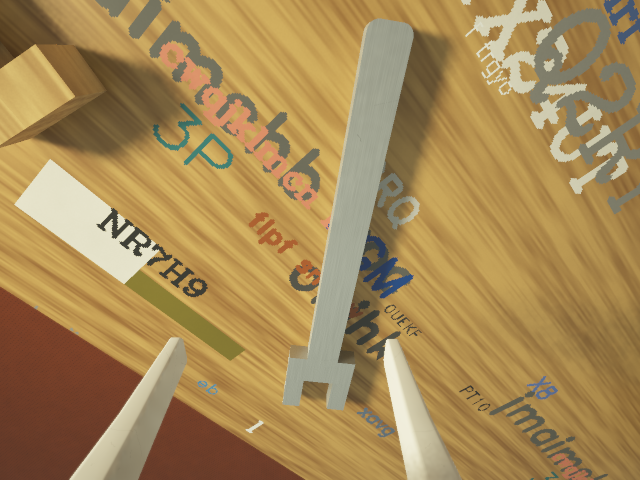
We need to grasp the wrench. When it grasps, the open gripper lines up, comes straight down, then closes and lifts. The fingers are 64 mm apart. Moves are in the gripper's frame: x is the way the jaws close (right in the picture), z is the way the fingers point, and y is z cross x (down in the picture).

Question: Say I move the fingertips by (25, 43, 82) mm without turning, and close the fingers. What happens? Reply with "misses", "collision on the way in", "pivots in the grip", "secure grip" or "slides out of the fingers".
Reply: secure grip

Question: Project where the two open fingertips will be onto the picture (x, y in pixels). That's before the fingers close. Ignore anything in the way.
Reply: (287, 301) and (398, 302)

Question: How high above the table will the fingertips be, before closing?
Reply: 5 mm

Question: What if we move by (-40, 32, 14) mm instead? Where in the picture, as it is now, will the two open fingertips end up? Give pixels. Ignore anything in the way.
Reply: (109, 382) and (271, 382)

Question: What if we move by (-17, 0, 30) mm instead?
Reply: (167, 292) and (329, 293)

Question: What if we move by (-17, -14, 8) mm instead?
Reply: (132, 296) and (331, 297)

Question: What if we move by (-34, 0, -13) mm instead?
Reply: (52, 381) and (275, 382)
